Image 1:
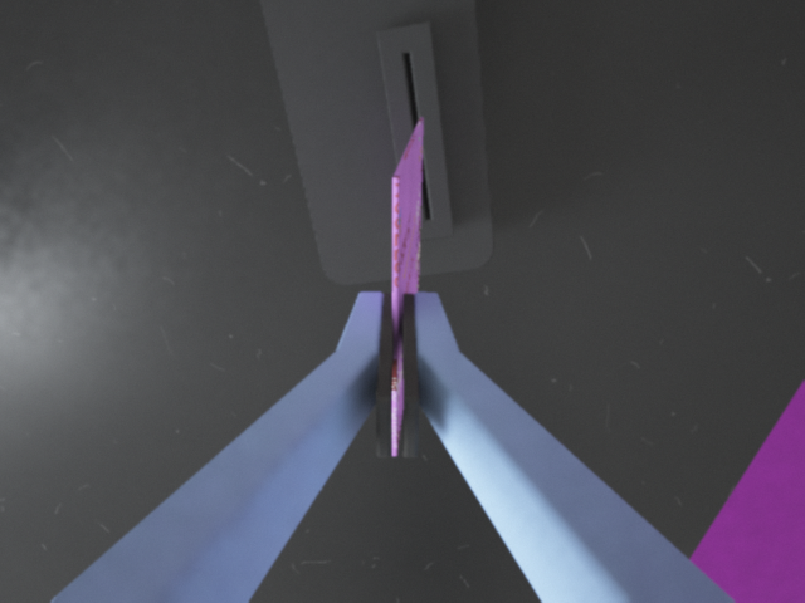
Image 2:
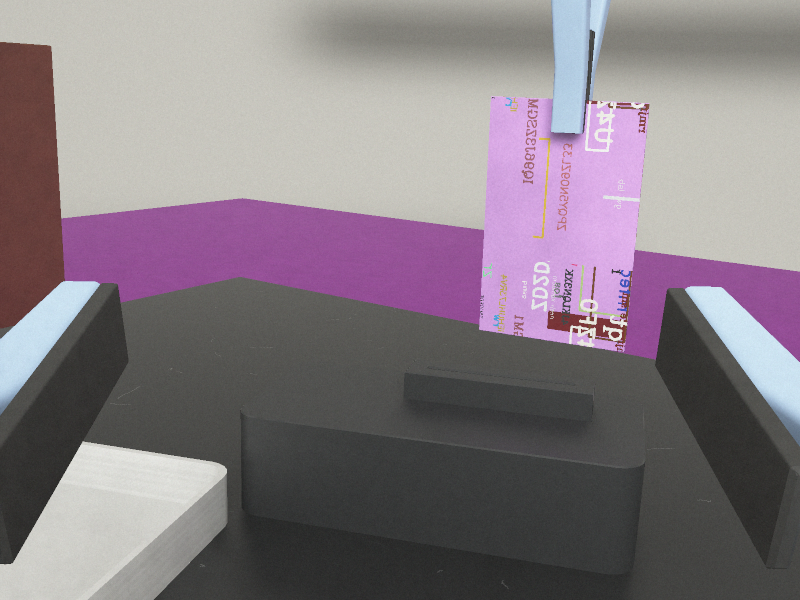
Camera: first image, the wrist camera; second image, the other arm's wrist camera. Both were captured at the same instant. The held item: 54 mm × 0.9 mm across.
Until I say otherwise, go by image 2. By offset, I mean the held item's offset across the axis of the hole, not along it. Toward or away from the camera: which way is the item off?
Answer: Toward the camera
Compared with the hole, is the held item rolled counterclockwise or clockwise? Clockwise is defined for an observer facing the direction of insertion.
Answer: clockwise
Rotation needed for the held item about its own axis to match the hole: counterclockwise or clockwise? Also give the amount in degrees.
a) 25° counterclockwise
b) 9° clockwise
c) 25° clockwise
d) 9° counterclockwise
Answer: d
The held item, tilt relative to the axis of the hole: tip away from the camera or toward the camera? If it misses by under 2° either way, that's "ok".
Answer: away
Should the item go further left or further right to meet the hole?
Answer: left
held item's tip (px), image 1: (419, 205)
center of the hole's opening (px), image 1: (418, 141)
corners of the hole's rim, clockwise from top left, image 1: (404, 55), (409, 54), (431, 218), (426, 218)
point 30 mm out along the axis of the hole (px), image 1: (418, 156)
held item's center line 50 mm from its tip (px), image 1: (409, 260)
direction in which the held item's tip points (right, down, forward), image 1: [0.08, -0.43, 0.90]
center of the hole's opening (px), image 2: (499, 375)
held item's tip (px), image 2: (549, 340)
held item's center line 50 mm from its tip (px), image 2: (559, 205)
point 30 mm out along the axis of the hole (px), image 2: (505, 298)
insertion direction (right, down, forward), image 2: [-0.04, 0.97, 0.23]
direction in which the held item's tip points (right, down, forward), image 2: [-0.02, 0.96, 0.28]
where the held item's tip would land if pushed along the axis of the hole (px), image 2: (546, 382)
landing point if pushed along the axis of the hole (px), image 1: (419, 193)
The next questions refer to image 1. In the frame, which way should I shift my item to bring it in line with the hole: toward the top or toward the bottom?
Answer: top
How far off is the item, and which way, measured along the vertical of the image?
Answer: 17.6 mm toward the bottom
